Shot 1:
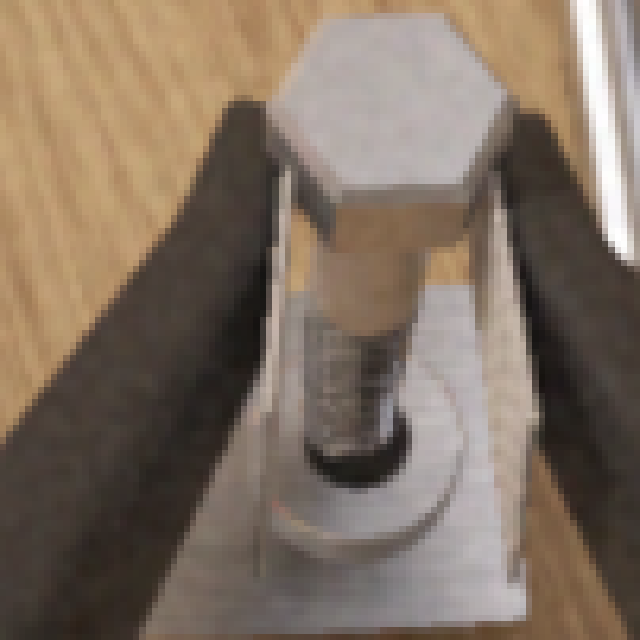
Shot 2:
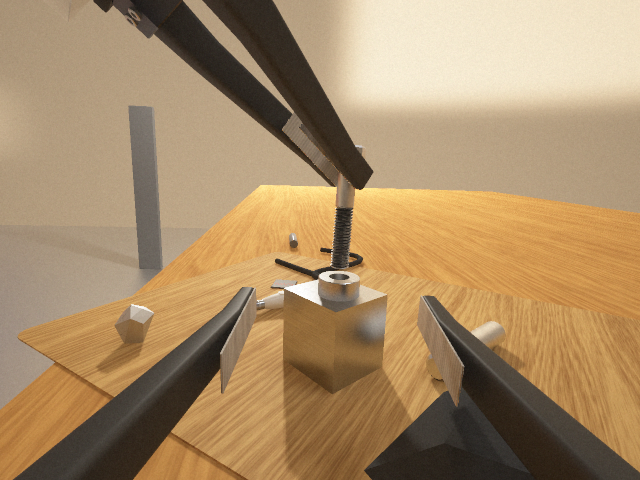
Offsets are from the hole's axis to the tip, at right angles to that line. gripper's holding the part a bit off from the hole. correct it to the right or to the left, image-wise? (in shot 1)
to the right
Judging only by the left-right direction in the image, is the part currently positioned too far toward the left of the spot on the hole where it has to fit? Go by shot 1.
Yes
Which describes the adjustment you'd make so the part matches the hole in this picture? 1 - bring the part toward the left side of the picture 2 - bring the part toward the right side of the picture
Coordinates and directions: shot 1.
2
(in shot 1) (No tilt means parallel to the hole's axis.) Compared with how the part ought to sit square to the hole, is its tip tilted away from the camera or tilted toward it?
Toward it
